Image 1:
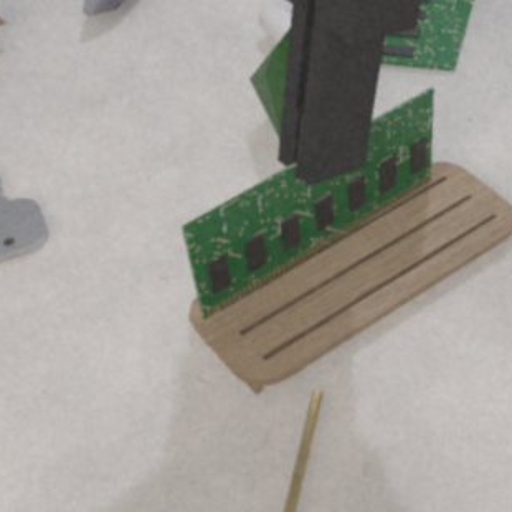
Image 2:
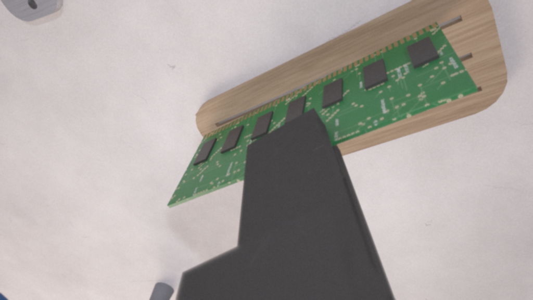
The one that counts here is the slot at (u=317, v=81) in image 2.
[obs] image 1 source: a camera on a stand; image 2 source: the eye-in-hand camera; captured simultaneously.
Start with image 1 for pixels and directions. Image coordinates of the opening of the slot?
[339, 239]
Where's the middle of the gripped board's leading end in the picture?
[323, 245]
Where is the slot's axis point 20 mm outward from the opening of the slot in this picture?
[334, 197]
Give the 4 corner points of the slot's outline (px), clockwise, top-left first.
[222, 304], [440, 178], [444, 181], [225, 308]
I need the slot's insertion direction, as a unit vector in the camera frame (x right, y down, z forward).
[0.02, 0.67, 0.74]
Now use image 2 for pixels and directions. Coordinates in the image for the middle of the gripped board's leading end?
[301, 89]
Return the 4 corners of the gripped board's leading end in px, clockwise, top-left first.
[209, 132], [427, 25], [429, 30], [211, 135]
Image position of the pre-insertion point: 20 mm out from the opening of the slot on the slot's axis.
[311, 107]
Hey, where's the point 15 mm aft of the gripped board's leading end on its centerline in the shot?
[297, 110]
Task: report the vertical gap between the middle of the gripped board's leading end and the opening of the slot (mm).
1.6 mm
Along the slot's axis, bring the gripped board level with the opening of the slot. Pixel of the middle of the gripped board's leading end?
[301, 87]
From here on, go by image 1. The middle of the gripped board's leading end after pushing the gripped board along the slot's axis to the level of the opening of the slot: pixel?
[323, 248]
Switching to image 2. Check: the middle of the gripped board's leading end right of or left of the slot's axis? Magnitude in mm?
Left, 5.1 mm
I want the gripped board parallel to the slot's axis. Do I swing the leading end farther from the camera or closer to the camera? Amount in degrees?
Farther, 1.2°
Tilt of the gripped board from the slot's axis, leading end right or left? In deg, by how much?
Left, 1.9°
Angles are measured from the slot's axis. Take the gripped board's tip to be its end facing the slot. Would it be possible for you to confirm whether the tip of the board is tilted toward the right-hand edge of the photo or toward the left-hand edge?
It is tilted toward the left-hand edge.
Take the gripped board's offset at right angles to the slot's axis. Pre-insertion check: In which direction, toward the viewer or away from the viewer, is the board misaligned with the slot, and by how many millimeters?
Away from the viewer, 4.2 mm
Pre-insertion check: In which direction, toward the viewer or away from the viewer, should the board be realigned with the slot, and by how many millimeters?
Toward the viewer, 4.2 mm
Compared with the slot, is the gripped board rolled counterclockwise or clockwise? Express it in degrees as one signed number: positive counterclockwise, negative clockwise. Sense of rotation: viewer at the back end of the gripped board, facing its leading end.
2.2
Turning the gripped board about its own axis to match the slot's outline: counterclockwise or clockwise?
Clockwise
